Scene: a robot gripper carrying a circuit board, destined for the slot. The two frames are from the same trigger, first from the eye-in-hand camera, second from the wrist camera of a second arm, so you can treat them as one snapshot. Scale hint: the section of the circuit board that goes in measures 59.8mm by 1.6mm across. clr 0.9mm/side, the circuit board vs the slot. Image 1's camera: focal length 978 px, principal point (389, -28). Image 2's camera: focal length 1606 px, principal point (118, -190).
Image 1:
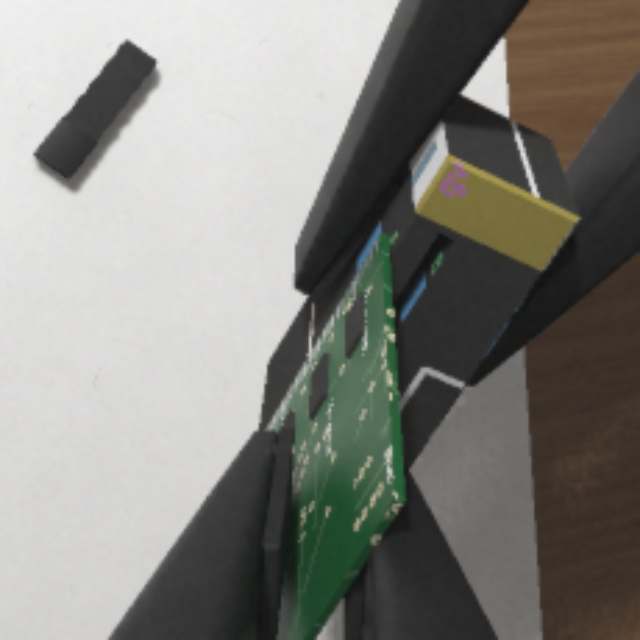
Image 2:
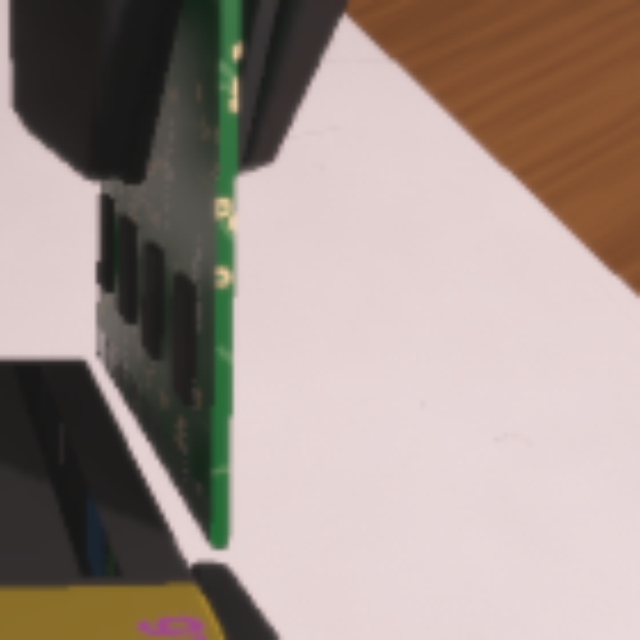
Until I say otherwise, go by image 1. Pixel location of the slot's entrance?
(368, 359)
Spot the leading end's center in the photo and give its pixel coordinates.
(313, 354)
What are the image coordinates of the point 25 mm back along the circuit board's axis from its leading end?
(308, 456)
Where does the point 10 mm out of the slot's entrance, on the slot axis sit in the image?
(368, 396)
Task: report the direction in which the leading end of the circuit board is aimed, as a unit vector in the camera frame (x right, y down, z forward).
[-0.04, -0.31, 0.95]
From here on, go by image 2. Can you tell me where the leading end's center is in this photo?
(150, 435)
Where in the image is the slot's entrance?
(57, 451)
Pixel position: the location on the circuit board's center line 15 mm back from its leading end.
(154, 287)
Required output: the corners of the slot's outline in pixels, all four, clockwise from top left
(12, 365), (41, 365), (123, 576), (81, 577)
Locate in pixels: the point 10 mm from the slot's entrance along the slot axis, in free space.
(61, 348)
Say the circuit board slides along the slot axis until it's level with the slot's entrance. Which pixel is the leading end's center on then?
(150, 438)
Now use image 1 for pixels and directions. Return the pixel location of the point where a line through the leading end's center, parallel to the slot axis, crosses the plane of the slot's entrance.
(313, 353)
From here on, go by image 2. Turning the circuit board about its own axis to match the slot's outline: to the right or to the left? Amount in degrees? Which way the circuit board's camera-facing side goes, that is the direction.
1° left
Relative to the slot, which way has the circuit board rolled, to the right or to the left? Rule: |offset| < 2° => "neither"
neither
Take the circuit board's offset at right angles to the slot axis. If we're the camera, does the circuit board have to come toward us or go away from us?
toward us
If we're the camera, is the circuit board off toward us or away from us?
away from us
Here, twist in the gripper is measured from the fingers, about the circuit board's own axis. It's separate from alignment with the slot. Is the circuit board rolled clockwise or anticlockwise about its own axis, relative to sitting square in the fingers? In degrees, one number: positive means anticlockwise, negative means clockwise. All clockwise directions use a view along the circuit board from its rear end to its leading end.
-24
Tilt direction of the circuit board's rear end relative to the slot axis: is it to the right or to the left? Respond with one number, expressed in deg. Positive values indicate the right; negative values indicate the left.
-1
